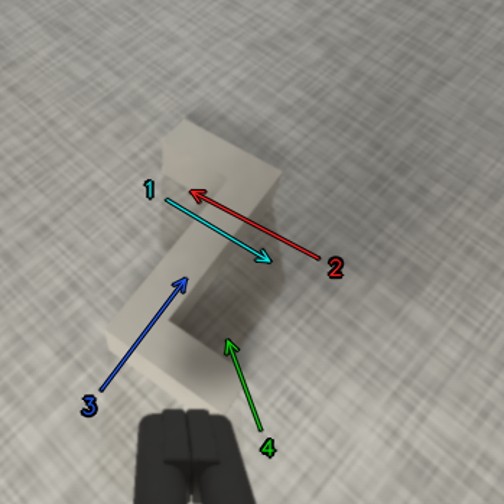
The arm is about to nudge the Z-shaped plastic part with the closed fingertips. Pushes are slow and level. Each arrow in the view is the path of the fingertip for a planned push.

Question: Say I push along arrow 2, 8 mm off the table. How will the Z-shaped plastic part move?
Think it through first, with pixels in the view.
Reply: The push goes from [318, 258] to [191, 191].
In the view, it goes mostly left.
The center of mass is at [198, 258]. Projected to the push's height, it's at [197, 262].
The push's line passes above the center of mass.
Pushing left, above the center of mass, turns it counterclockwise.
Answer: It slides, and turns counterclockwise by about 35° (seen from above).
